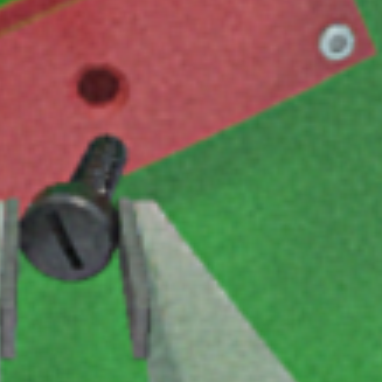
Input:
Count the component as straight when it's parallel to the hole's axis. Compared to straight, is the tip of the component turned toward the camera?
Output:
No

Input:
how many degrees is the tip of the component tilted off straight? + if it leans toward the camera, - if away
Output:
-3°

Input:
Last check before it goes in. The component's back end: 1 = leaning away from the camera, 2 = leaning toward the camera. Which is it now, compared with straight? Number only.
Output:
2

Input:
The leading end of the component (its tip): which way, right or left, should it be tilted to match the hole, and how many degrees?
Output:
Left, 13°

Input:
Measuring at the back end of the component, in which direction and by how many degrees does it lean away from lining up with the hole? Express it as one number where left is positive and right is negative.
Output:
+13°
